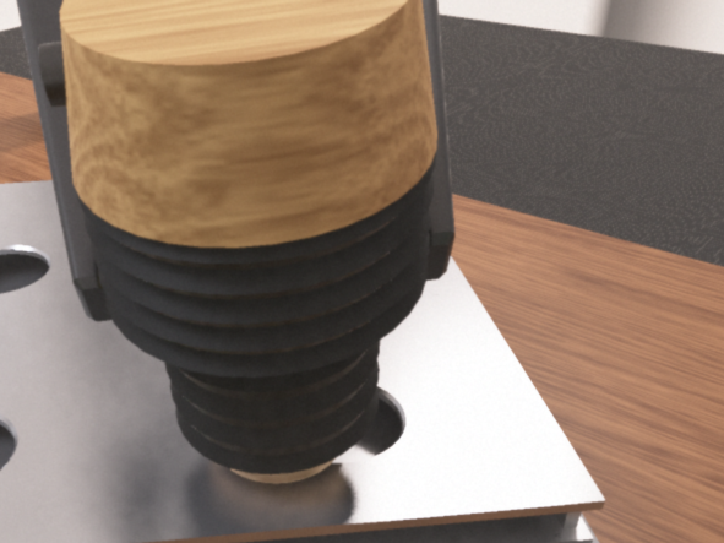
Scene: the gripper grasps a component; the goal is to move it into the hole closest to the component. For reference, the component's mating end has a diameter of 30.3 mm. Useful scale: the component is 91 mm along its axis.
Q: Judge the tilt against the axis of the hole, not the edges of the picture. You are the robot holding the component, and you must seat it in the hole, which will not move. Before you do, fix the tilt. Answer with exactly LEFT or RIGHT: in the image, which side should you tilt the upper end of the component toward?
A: RIGHT
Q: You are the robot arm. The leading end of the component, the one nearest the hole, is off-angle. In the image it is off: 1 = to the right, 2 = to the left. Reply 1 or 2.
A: 1
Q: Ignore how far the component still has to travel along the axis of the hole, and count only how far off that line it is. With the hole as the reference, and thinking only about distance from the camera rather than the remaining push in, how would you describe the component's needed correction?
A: Further from the camera
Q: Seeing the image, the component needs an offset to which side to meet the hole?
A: The right
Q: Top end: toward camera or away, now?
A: toward
